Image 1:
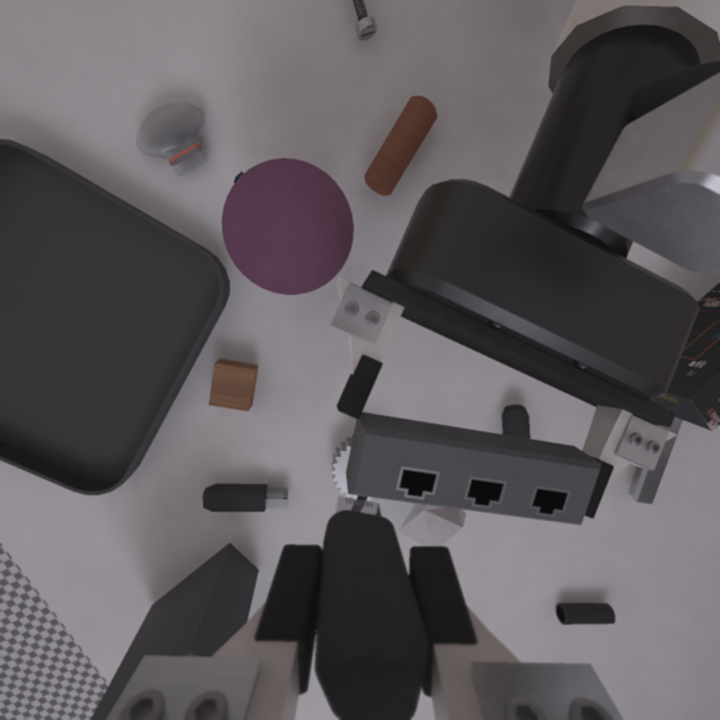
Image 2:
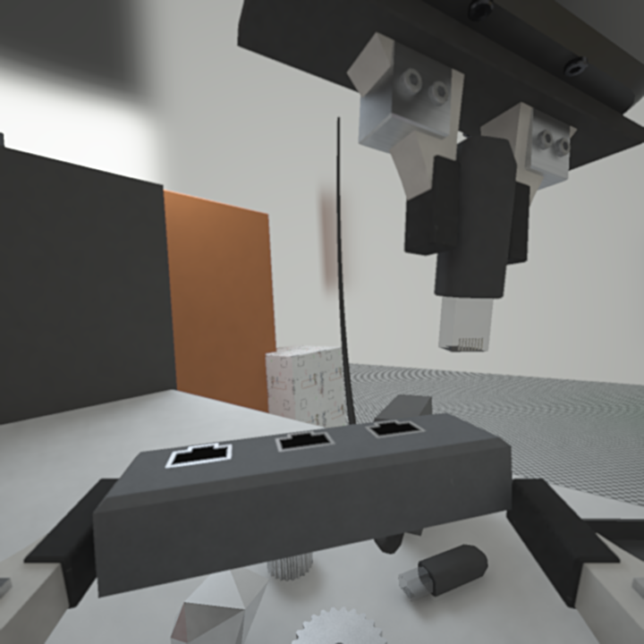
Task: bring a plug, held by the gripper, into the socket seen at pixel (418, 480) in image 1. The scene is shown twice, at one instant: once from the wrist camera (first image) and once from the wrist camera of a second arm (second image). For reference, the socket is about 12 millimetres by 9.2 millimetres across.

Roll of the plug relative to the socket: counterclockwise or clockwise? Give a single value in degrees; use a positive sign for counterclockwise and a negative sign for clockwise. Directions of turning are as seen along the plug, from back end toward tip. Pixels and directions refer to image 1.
-1

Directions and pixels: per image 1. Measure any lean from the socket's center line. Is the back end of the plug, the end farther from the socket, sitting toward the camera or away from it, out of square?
Toward the camera

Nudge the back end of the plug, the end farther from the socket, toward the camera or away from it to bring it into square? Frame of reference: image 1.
Away from it

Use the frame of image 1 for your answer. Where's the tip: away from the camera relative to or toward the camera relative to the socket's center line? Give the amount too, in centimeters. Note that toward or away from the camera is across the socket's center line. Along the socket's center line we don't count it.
0.9 cm toward

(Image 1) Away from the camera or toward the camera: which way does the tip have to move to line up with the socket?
away
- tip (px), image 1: [356, 510]
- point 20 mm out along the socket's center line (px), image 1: [434, 515]
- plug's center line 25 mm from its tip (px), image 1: [361, 562]
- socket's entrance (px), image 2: [394, 429]
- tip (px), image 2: [462, 349]
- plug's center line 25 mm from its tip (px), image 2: [470, 260]
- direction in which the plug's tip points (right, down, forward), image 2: [-0.03, 0.99, 0.14]
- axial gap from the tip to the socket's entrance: 2.0 cm
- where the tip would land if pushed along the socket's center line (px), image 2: [465, 417]
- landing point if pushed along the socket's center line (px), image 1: [351, 476]

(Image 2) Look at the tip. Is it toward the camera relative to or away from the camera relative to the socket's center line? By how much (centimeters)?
1.3 cm away

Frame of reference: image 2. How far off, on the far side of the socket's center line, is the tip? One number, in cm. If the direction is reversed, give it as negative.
1.3
